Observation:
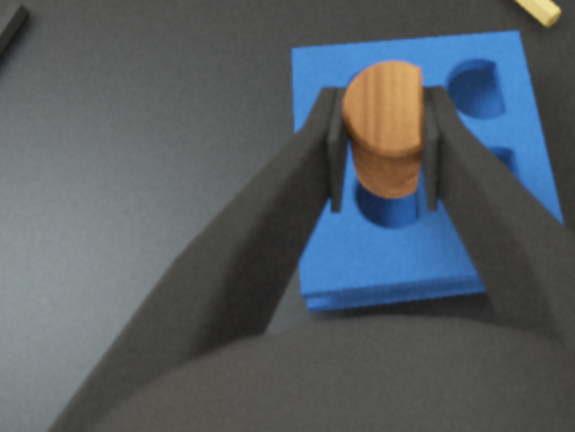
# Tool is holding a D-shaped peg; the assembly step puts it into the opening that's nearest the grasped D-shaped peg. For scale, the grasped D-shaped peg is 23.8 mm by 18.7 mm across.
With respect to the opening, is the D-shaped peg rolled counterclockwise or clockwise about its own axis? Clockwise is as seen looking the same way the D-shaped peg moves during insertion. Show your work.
Across its tip, its midline runs from [365, 160] to [419, 159]
Matched to the opening, that would run from [365, 163] to [419, 157]
So it's rolled about 5° clockwise
=> Clockwise
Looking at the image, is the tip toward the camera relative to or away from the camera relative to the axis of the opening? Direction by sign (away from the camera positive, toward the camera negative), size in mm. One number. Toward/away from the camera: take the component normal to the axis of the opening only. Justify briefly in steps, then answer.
Tip at [392, 160], opening at [392, 190]
Gap along the axis ≈ 10.9 mm
Pushed straight in, it lands at [392, 174]
Its miss has a component of 16.3 px away from the camera
Scale that way ≈ 2.96 px/mm
Offset = 16.3 / 2.96 = 5.5 mm
=> 5.5
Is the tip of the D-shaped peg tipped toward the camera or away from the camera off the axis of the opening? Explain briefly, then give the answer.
Tip at [392, 160]
50 mm back along its center line: [394, 107]
If it were straight, that would be at [394, 76]
The difference has a component of 29.2 px toward the camera
At about 3.68 px/mm, that's 29.2 / 3.68 = 7.9 mm
Its top leans asin(7.9 / 50) = 9° that way, so its tip points away from the camera
=> Away
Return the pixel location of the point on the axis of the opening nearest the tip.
[393, 177]
